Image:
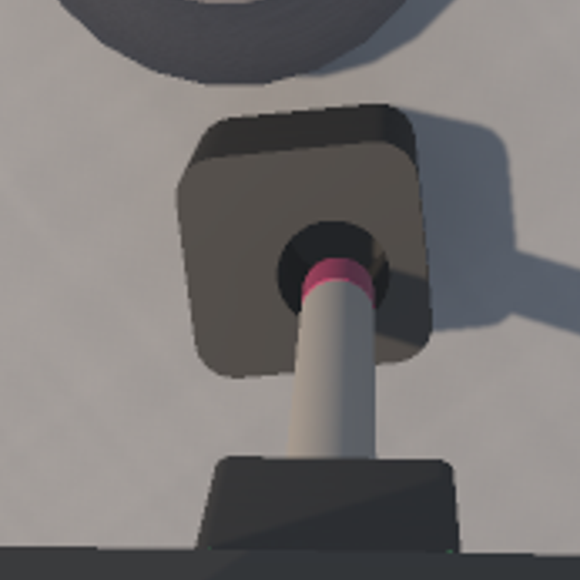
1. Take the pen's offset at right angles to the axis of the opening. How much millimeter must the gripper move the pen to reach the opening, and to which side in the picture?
1 mm to the left
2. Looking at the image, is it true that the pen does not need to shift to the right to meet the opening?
Yes
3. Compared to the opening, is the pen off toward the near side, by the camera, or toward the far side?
Toward the far side, 2 mm.
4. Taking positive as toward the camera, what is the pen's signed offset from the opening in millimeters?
-2 mm
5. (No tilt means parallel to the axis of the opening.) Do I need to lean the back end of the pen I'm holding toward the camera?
Yes.
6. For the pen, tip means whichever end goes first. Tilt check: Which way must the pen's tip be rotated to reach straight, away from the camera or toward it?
The tip must be rotated 1.8° away from the camera.
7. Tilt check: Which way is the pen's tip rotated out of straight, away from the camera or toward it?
The tip is rotated 1.8° toward the camera.
